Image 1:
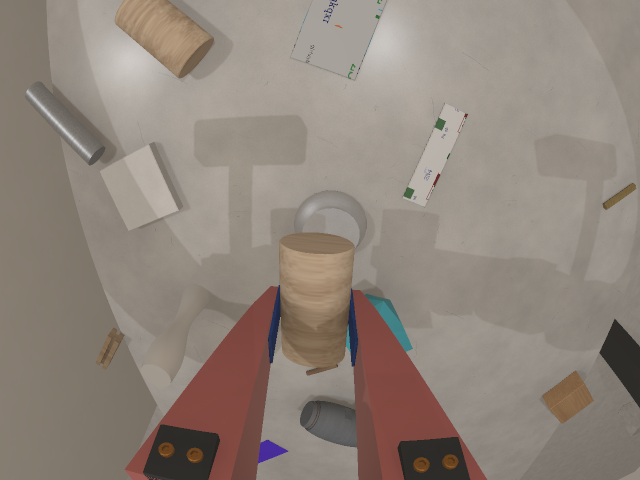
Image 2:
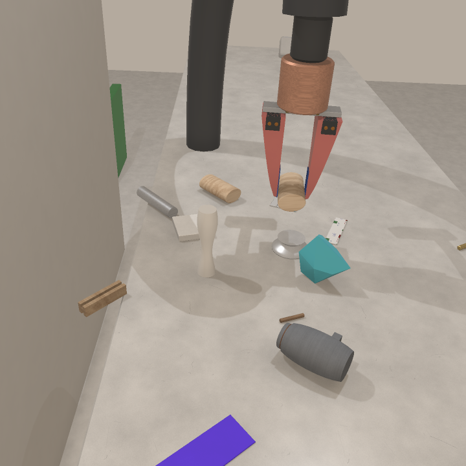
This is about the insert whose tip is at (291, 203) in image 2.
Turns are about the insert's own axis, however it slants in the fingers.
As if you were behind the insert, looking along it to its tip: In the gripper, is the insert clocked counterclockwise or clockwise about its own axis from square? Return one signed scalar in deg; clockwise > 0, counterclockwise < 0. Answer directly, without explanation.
+9
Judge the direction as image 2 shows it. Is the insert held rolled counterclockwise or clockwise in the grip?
Counterclockwise
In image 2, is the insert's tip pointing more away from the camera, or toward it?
Toward
